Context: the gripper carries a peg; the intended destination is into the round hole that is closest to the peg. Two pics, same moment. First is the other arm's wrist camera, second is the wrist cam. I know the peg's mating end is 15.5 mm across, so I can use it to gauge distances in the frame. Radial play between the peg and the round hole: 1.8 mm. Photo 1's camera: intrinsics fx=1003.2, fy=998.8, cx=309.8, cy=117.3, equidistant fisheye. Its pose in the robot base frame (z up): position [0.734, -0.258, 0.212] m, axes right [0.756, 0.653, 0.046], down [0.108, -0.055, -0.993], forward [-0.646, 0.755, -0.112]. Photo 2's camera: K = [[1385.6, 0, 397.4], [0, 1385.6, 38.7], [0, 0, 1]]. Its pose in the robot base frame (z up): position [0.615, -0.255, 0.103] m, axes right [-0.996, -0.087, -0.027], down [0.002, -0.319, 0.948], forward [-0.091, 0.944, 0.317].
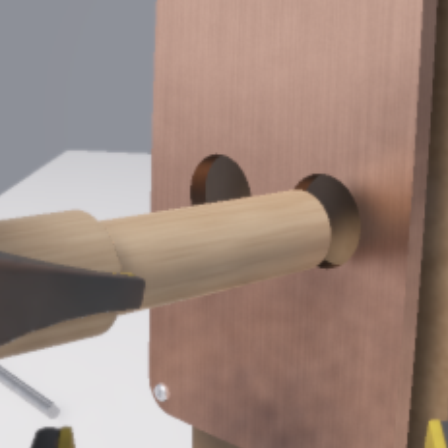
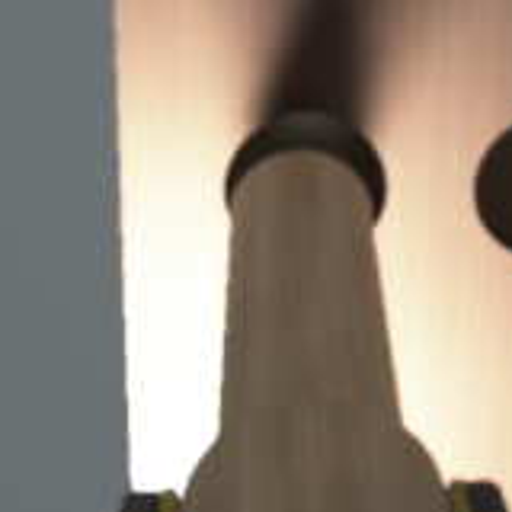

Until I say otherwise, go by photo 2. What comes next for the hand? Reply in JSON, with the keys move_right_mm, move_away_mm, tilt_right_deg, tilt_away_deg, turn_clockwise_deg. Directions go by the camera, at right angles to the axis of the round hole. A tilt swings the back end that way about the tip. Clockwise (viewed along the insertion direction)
{"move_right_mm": 0.7, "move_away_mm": 0.5, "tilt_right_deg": 0, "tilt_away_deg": 0, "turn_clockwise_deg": 0}
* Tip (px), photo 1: (299, 229)
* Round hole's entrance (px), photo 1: (322, 221)
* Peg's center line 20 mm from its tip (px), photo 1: (224, 245)
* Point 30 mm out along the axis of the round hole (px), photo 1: (211, 243)
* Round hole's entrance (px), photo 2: (305, 190)
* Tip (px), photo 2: (300, 215)
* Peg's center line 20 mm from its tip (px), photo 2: (304, 307)
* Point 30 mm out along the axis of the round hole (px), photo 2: (313, 324)
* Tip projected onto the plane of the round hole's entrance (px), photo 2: (299, 186)
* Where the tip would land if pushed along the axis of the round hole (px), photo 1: (325, 224)
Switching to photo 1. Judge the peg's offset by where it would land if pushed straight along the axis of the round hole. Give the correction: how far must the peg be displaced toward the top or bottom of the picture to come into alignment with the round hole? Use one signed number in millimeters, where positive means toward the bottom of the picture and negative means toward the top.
-1 mm
